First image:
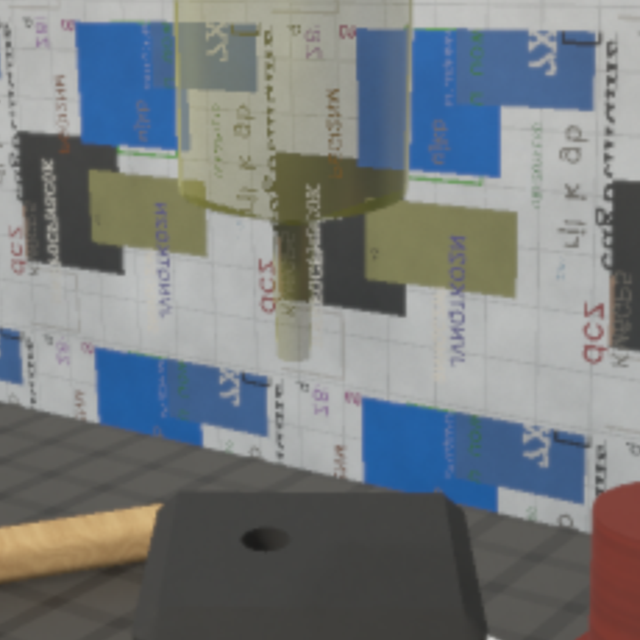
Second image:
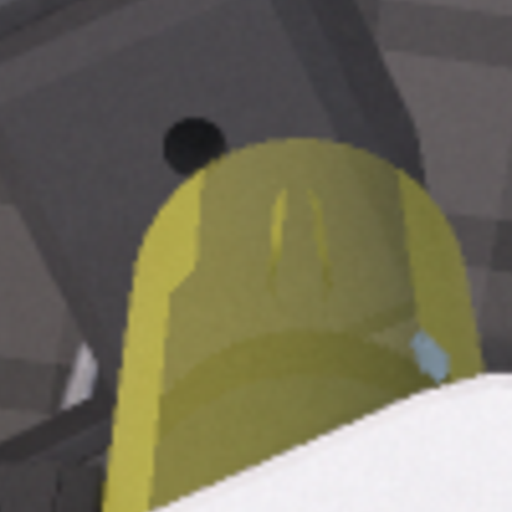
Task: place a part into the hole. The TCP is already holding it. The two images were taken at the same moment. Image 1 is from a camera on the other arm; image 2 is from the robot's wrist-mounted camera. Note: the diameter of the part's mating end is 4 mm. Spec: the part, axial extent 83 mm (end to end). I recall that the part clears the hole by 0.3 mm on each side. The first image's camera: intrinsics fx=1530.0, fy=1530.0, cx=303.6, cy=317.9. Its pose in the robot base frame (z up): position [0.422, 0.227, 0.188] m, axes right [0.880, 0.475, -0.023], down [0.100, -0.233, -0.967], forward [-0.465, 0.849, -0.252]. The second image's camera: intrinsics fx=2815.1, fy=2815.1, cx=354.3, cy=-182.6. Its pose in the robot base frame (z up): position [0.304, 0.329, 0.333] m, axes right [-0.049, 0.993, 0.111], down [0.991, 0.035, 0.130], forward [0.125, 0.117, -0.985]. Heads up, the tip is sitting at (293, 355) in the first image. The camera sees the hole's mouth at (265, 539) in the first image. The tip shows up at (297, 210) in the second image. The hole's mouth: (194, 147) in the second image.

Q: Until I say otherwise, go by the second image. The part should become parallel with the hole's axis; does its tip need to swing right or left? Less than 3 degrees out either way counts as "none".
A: none
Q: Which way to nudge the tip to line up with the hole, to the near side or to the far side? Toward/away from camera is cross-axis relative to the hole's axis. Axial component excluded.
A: Far side
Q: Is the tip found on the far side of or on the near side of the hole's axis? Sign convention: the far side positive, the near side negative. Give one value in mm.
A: -0.9
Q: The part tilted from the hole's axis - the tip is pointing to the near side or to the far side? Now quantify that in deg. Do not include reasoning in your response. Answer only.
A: 0 degrees
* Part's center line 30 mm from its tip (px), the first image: (293, 37)
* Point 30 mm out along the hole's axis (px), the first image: (263, 233)
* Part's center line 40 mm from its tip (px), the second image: (304, 459)
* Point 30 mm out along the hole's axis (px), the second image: (182, 297)
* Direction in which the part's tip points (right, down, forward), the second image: [-0.03, -0.20, 0.98]
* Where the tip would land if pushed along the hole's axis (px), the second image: (295, 138)
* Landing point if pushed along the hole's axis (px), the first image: (293, 504)
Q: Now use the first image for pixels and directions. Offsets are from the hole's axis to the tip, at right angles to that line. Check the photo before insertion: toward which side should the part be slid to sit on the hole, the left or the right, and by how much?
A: The left, 2.7 mm
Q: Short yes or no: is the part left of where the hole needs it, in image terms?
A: No
